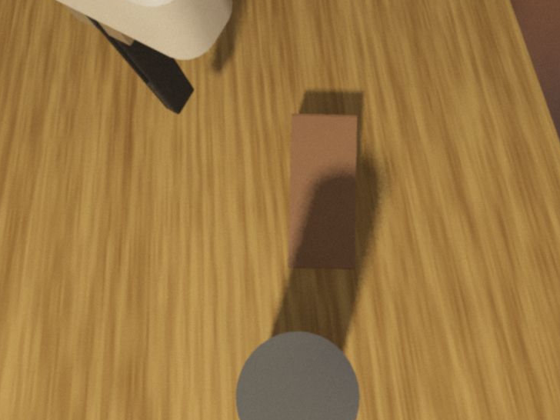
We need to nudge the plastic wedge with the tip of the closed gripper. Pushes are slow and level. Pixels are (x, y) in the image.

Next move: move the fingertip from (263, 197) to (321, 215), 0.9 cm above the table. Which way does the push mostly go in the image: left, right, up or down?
right

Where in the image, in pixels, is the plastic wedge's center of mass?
(321, 175)

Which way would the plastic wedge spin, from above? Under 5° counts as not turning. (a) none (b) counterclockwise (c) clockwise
b
